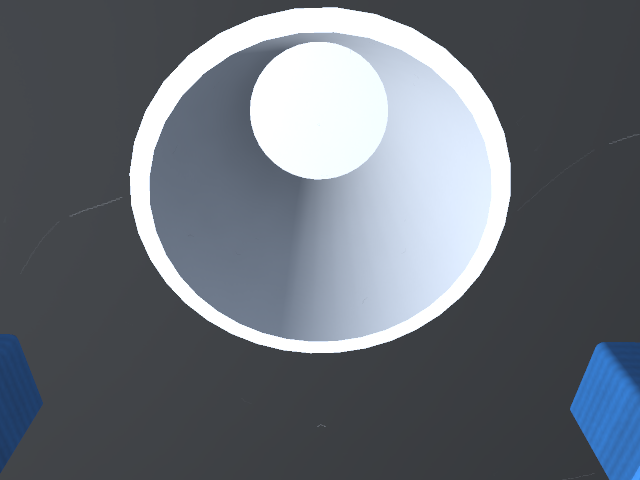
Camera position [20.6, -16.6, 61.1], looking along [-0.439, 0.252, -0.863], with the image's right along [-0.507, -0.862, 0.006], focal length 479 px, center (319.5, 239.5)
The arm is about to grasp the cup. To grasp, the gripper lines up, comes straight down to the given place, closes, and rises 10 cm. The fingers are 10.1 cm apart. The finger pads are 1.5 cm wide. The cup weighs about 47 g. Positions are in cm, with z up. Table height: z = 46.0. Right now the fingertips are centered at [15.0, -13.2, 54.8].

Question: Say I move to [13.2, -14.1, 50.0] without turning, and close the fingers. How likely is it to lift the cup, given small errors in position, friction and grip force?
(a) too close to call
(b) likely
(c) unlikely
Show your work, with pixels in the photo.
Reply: Open fingertips: [194, 273] and [550, 278]
Their height above the table: 4.0 cm
Way in: clear.
The fingers overlap it by 3.1 cm from their tips.
They only catch its edge, so the first finger pushes it aside.
Answer: c

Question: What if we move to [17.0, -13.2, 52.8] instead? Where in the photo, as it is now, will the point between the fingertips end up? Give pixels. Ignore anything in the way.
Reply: [260, 240]

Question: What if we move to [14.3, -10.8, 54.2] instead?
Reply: [230, 416]

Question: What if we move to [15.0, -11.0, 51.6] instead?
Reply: [237, 311]

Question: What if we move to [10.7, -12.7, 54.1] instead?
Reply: [387, 473]

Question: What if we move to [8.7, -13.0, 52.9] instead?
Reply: [423, 467]

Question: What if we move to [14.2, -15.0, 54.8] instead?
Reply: [419, 366]

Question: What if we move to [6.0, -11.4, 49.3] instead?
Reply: [393, 430]
